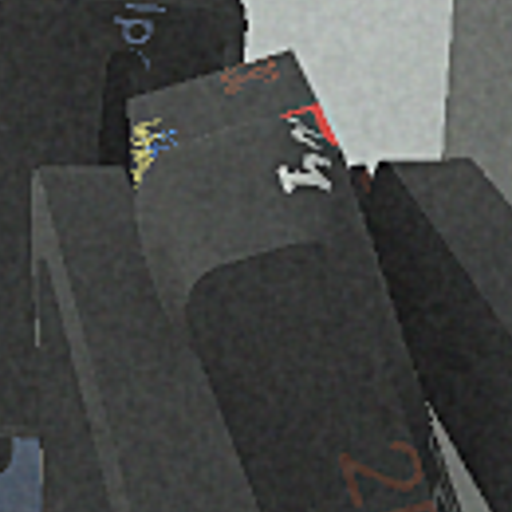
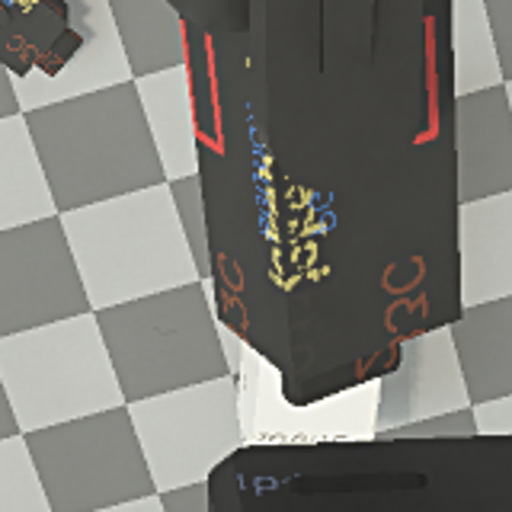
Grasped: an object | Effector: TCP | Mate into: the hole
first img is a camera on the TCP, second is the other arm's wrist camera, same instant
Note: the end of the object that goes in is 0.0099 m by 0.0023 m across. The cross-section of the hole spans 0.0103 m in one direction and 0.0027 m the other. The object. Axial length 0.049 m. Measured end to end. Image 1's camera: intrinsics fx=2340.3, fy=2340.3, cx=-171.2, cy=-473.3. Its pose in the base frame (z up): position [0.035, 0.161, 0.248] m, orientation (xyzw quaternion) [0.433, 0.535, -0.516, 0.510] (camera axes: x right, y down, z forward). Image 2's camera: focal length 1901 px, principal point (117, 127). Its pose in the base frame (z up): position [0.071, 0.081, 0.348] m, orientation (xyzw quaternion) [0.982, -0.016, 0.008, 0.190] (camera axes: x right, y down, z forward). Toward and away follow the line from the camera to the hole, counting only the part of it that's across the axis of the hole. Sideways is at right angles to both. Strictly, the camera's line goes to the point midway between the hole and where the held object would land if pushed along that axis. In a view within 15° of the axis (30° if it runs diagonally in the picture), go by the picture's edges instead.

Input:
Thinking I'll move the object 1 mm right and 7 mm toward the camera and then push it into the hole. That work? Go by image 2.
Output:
Not yet. Swing the object's back end 4.0° right and 8.1° away from the camera, pivoting on its tip. Twist it 24.2° clockwise, as seen from its back end. Then make that move, and push it straight in.
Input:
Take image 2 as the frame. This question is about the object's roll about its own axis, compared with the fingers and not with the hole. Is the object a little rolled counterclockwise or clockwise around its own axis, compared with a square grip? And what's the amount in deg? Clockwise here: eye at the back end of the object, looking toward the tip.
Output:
17.4° counterclockwise
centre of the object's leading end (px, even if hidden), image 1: (238, 157)
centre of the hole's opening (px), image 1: (120, 123)
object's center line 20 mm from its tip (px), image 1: (265, 250)
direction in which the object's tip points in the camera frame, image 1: [0.10, 0.00, 1.00]
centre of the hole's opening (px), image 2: (356, 482)
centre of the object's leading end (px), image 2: (342, 381)
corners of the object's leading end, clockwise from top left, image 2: (281, 396), (387, 355), (403, 367), (296, 409)
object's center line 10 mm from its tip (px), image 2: (333, 263)
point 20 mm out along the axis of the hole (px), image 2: (358, 217)
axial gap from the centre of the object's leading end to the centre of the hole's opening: 4 mm
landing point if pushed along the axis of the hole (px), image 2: (342, 437)
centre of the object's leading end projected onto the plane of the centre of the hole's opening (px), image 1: (225, 132)
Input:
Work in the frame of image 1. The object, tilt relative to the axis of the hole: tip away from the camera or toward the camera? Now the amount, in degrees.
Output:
8.2° away
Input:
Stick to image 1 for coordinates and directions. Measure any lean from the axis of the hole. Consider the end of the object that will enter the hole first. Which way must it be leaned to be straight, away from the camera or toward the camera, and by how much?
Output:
Toward the camera, 8.2°
